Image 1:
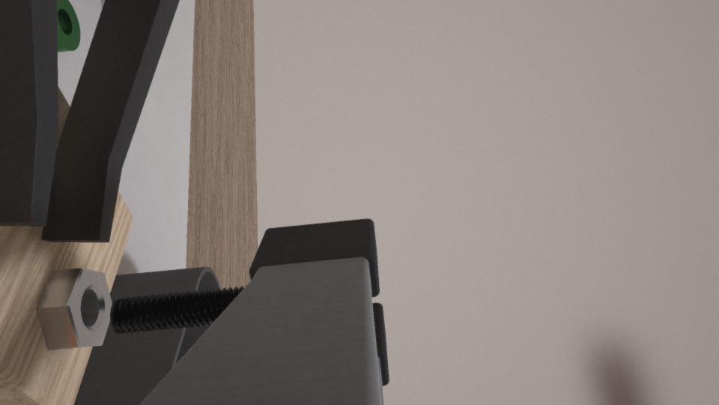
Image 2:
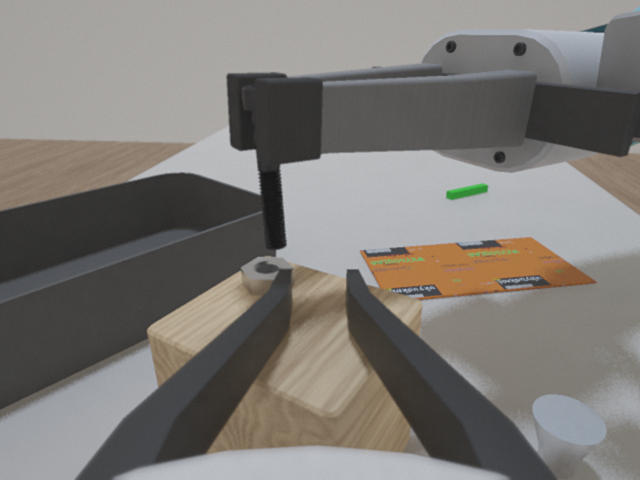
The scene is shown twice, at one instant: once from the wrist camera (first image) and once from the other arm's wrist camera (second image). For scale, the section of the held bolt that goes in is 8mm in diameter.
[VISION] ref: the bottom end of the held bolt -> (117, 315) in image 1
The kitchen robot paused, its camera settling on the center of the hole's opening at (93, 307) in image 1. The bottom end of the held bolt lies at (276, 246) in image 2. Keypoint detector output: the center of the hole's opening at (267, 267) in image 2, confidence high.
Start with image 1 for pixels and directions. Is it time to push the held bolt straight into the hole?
Not yet. Tilt the held bolt's rear end 2 degrees toward the viewer, pivoting on its tip. Move the held bolt 2 mm toward the top of the picture and 3 mm away from the viewer. Then push it straight in.
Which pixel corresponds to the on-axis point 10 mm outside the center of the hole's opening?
(137, 303)
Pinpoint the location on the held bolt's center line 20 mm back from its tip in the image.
(210, 307)
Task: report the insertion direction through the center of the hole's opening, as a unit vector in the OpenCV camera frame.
[-1.00, 0.09, 0.01]
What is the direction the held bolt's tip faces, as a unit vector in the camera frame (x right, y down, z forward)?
[-1.00, 0.09, -0.03]
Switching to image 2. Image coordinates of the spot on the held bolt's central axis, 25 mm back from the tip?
(269, 178)
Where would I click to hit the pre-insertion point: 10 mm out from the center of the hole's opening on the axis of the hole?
(265, 241)
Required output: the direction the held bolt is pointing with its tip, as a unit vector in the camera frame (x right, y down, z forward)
[0.05, 0.91, 0.40]
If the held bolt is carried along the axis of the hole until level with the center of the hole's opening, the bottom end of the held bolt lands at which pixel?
(277, 263)
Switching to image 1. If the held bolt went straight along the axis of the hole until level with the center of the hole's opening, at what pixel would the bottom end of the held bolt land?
(85, 318)
